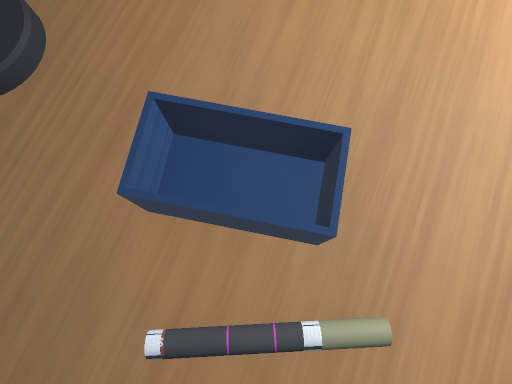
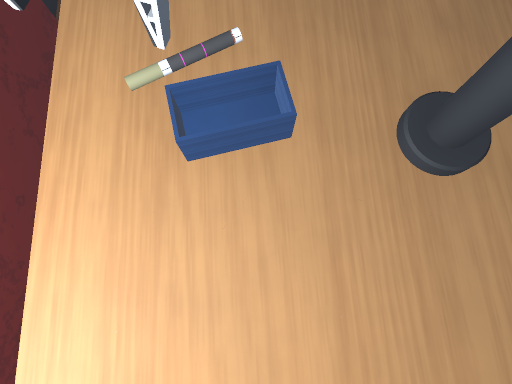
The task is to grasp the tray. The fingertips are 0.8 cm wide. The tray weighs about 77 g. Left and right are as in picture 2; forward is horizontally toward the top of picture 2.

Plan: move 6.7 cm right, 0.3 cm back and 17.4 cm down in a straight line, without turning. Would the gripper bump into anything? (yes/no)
yes
